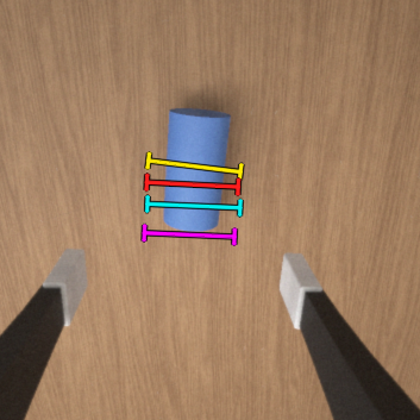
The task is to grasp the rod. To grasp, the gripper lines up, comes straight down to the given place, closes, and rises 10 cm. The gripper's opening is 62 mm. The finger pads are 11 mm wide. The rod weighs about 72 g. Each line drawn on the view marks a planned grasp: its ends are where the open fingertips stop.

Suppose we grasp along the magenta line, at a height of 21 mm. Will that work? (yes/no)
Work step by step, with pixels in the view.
Open fingertips: (144, 232) and (234, 236)
Way in: clear.
Between the pads: nothing. They close 4 mm to the side of it.
Answer: no
